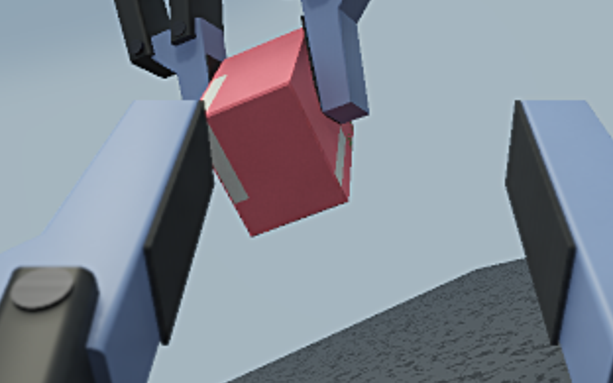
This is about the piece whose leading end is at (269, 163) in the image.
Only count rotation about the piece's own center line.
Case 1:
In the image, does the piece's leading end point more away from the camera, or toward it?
toward
